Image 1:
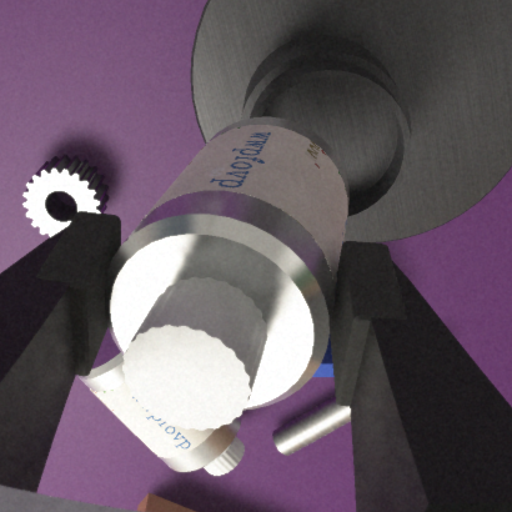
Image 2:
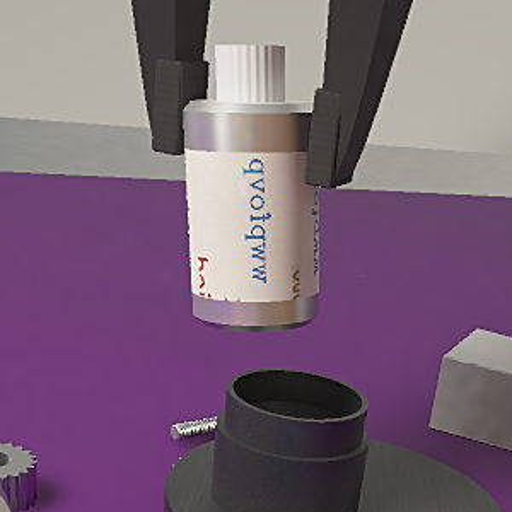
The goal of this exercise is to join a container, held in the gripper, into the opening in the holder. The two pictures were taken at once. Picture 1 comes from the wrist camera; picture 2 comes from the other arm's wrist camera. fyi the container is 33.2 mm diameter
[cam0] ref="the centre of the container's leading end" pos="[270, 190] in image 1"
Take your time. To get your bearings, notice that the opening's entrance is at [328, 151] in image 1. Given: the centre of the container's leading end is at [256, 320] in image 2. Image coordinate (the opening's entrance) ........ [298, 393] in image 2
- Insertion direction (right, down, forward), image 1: [0.02, -0.36, 0.93]
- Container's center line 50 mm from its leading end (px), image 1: [212, 319]

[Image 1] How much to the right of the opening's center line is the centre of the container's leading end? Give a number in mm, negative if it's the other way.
-13.5
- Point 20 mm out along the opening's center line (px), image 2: [307, 321]
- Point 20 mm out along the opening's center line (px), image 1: [335, 186]
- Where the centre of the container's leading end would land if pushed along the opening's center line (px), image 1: [271, 159]

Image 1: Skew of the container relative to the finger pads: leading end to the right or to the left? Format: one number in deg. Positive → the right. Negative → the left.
8

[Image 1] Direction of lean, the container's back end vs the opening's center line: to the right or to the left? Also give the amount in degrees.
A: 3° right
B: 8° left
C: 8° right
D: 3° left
B

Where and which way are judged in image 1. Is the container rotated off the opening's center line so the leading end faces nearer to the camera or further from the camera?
Further
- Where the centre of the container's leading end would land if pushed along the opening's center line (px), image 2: [249, 385]
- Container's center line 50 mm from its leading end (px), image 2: [251, 112]

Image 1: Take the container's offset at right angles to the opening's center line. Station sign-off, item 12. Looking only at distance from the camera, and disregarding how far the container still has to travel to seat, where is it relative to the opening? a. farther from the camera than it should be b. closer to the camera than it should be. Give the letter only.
a
